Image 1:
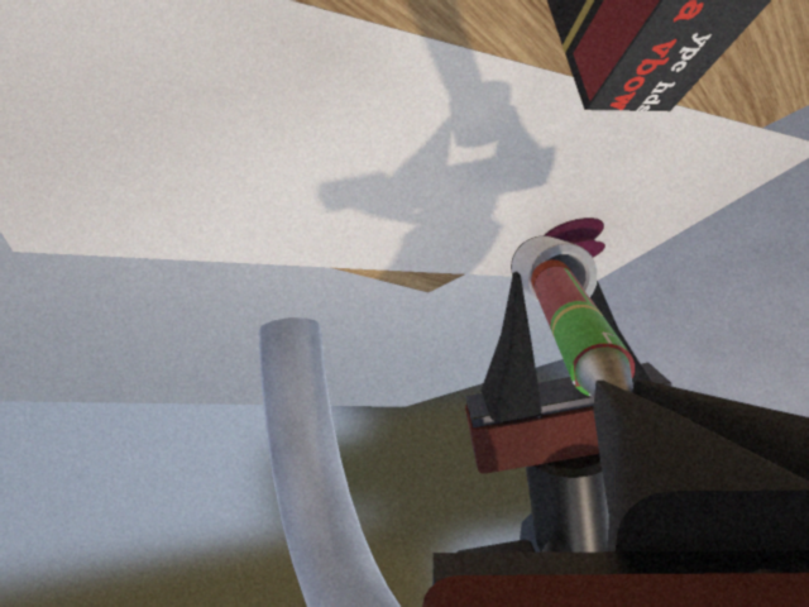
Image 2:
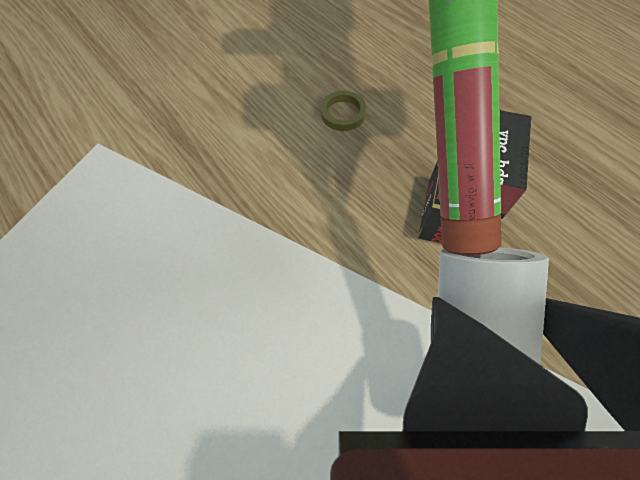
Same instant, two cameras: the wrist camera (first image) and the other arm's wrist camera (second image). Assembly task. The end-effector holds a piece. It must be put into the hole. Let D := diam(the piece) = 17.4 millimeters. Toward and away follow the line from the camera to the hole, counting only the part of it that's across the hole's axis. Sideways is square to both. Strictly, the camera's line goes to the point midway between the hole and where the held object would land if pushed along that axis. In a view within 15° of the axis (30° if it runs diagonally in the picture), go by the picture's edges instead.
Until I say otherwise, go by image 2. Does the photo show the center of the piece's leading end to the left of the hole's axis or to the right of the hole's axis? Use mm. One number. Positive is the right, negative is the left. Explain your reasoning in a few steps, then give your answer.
Leading end at (471, 247), hole at (491, 253)
Gap along the axis ≈ 1.5 mm
Pushed straight in, it lands at (470, 252)
Its miss has a component of 20.6 px to the left
Scale that way ≈ 3.44 px/mm
Offset = 20.6 / 3.44 = 6.0 mm
Answer: -6.0
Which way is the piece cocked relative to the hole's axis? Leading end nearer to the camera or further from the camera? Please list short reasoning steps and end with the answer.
If it were straight, the piece would be seen about 82° from end-on
It's seen about 73° from end-on
Its rear end leans 82 - 73 = 9° nearer to the camera, so its leading end points further from the camera
Answer: Further
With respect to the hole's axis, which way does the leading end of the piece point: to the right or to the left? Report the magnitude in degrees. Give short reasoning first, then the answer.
Leading end at (471, 247)
50 mm back along its center line: (465, 80)
If it were straight, that would be at (479, 82)
The difference has a component of 13.8 px to the left
At about 3.7 px/mm, that's 13.8 / 3.7 = 3.7 mm
Its rear end leans asin(3.7 / 50) = 4° that way, so its leading end points to the right
Answer: Right, 4 deg
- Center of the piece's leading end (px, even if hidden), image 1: (550, 278)
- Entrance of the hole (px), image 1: (563, 278)
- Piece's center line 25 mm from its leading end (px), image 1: (561, 297)
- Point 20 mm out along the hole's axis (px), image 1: (578, 286)
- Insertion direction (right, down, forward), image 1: [0.00, -0.22, 0.97]
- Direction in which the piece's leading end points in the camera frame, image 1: [0.11, -0.36, 0.93]
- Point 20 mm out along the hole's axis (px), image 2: (495, 188)
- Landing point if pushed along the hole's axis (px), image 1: (549, 277)
